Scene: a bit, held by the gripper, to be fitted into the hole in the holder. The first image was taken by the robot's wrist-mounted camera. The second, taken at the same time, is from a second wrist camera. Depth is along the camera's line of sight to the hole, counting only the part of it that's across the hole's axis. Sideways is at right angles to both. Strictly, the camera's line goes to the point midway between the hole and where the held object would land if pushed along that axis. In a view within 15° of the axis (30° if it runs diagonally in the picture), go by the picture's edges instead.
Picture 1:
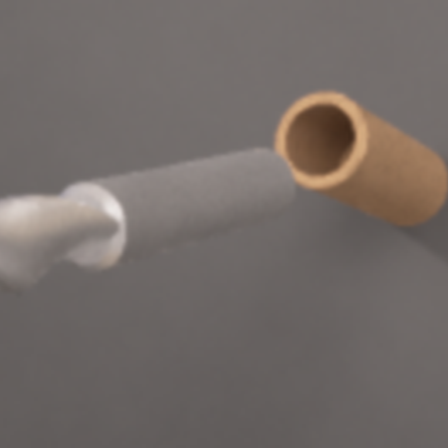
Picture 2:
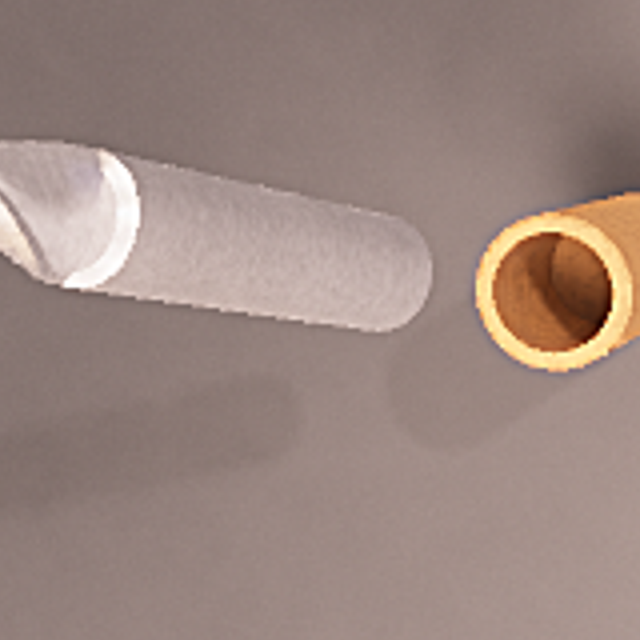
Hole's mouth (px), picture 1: [319, 139]
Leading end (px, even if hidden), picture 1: [265, 184]
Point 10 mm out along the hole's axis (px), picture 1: [294, 126]
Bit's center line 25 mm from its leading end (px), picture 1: [169, 207]
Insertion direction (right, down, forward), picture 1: [0.49, 0.06, 0.87]
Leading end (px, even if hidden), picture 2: [386, 274]
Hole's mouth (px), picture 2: [552, 292]
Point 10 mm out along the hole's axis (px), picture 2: [525, 302]
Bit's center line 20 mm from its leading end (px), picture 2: [257, 250]
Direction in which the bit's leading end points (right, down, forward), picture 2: [0.62, 0.14, 0.77]
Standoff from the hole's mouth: 20.5 mm
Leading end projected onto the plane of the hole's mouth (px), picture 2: [451, 256]
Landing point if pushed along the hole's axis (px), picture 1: [320, 206]

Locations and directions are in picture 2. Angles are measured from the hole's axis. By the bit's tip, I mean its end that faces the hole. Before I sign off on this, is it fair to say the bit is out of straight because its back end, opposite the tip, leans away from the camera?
Yes

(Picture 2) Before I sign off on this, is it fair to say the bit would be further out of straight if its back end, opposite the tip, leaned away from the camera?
Yes

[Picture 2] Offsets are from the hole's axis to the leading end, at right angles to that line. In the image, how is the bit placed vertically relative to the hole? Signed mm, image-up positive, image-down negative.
+6.0 mm

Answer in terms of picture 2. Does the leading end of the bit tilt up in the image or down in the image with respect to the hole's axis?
Down

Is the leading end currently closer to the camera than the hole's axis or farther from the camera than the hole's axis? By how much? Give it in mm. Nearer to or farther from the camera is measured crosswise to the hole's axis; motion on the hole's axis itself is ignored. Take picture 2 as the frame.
7.9 mm farther

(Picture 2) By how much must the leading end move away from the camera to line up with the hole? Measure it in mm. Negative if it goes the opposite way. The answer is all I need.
-7.9

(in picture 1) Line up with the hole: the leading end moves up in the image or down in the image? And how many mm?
8.8 mm up

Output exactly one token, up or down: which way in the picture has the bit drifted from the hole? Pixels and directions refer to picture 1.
down

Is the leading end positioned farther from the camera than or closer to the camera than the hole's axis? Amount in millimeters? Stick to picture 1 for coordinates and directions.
4.7 mm closer
